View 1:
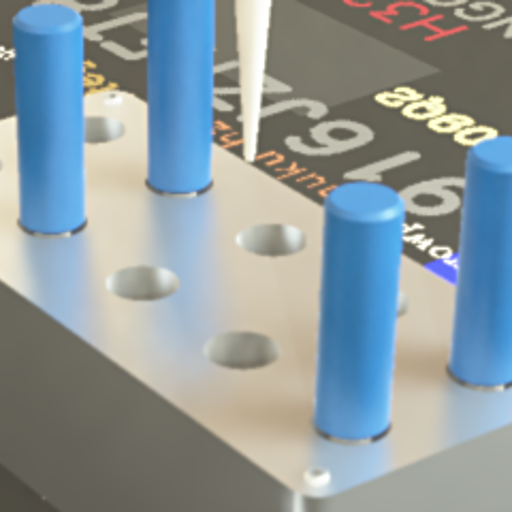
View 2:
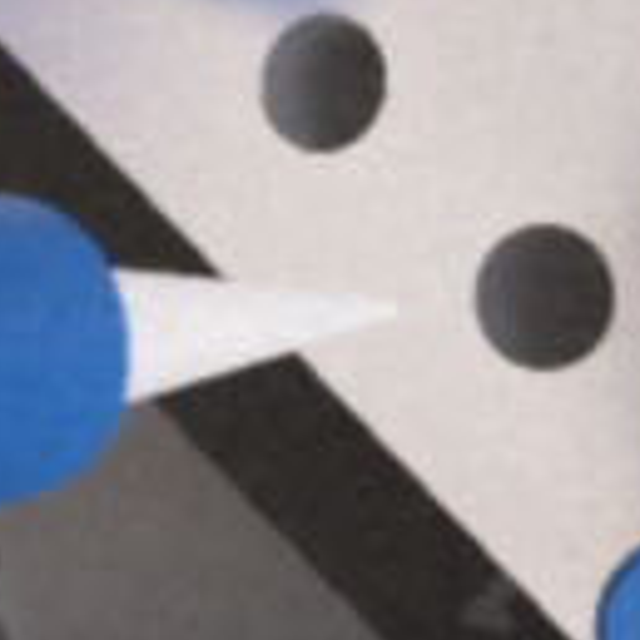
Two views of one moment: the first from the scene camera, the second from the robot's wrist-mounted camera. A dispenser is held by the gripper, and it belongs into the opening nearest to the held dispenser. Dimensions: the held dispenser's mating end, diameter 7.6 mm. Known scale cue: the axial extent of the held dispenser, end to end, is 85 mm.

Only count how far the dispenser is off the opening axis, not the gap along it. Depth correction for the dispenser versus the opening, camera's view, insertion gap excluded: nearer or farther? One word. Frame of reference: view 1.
farther

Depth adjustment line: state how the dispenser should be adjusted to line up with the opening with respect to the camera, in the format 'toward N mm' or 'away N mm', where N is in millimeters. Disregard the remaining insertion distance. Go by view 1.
away 1 mm

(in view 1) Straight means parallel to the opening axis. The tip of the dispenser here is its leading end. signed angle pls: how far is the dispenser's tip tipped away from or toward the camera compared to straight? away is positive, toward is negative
+2°

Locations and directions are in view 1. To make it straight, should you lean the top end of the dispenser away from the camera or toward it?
away

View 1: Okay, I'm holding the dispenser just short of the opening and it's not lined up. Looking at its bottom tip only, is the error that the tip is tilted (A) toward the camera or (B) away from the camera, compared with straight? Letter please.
B
